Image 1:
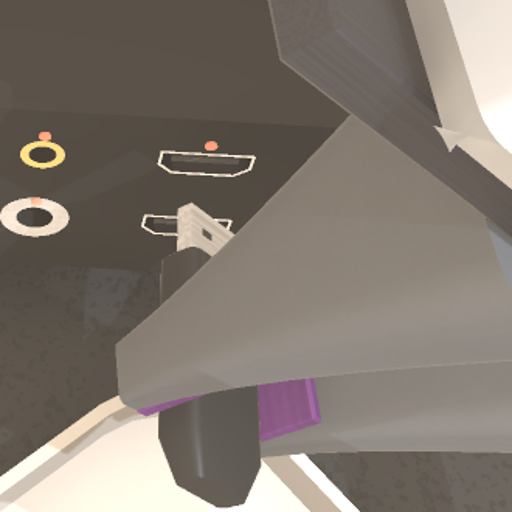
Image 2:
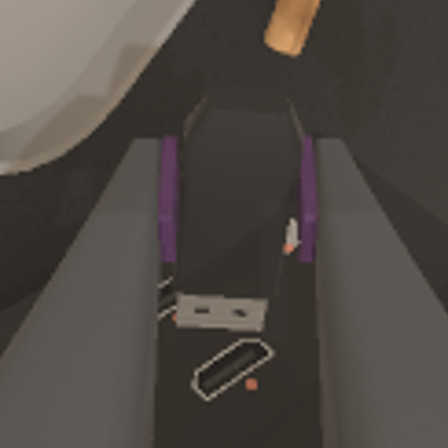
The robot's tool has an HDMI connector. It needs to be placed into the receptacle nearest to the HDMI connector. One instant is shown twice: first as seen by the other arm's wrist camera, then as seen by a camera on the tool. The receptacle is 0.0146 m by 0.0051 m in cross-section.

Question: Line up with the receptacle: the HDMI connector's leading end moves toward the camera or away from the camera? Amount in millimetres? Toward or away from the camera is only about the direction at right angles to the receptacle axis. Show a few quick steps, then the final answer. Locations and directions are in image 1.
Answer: Image 1: leading end at (207, 226), receptacle at (205, 164)
Image 2: leading end at (218, 318), receptacle at (230, 366)
Let g be the gap along the axis, d the offset away from image 1's camera, and s the offset to the right in image 1
s ≈ -0.4 mm
In image 1 it looks 10.1 mm out along the axis: 0.81 g + 0.59 d = 10.1
In image 2 it looks -2.4 mm across the axis (right is positive): -0.85 d - 0.53 s = -2.4
Solving: g = 10.2 mm, d = 3.1 mm
Final answer: toward, 3.1 mm
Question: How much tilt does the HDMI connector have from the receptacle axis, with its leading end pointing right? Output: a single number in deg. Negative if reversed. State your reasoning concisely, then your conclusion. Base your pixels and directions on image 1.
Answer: Leading end at (207, 226)
30 mm back along its center line: (209, 394)
If it were straight, that would be at (221, 396)
The difference has a component of 11.6 px left
At about 6.93 px/mm, that's 11.6 / 6.93 = 1.7 mm
Its rear end leans asin(1.7 / 30) = 3° that way, so its leading end points right
Final answer: 3
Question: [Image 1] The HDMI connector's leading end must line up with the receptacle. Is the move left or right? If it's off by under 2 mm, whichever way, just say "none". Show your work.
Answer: Leading end at (207, 226), receptacle at (205, 164)
Gap along the axis ≈ 10.2 mm
Pushed straight in, it lands at (203, 175)
Its miss has a component of 2.6 px left
Scale that way ≈ 6.13 px/mm
Offset = 2.6 / 6.13 = 0.4 mm
Final answer: none
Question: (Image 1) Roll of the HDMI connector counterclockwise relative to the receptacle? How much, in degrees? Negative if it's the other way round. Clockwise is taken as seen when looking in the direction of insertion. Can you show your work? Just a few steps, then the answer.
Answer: Across its leading end, its midline runs from (196, 230) to (218, 221)
Matched to the receptacle, that would run from (204, 233) to (210, 218)
So it's rolled about 42° clockwise
Final answer: -42
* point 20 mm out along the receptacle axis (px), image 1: (213, 268)
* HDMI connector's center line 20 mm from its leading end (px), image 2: (230, 232)
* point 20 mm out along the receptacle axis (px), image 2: (235, 290)
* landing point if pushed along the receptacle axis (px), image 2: (216, 355)
